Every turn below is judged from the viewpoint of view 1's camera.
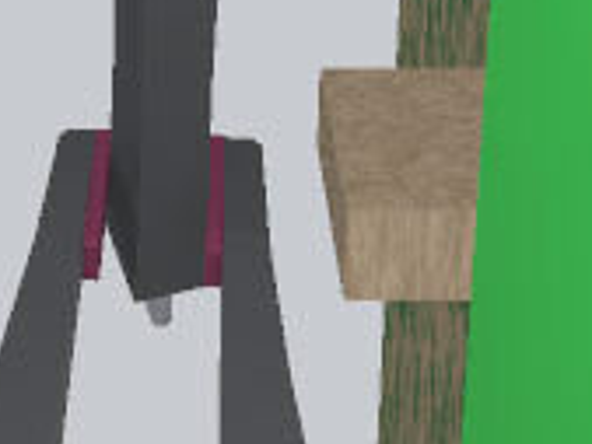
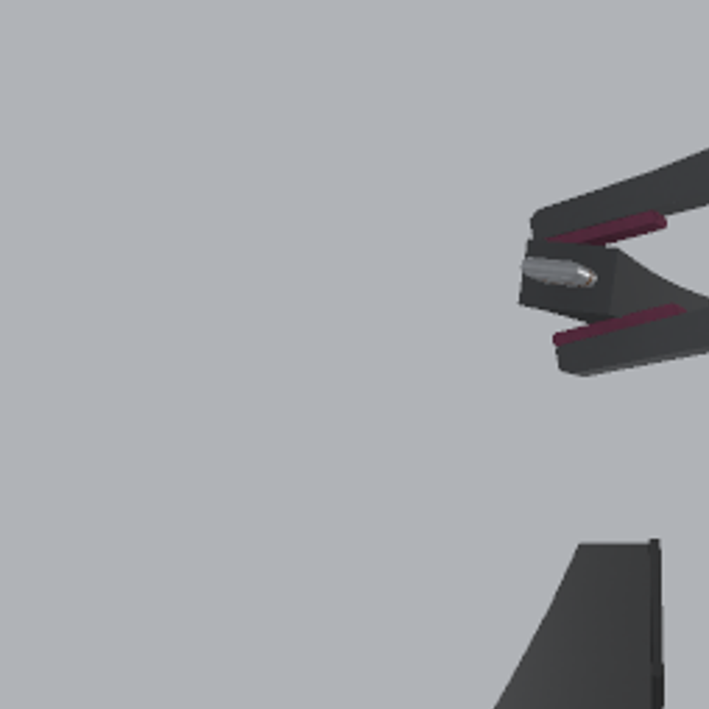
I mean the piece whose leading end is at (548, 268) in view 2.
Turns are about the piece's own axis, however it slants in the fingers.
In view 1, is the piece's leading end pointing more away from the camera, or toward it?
away

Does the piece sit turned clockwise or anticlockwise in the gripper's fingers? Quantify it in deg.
anticlockwise, 20°
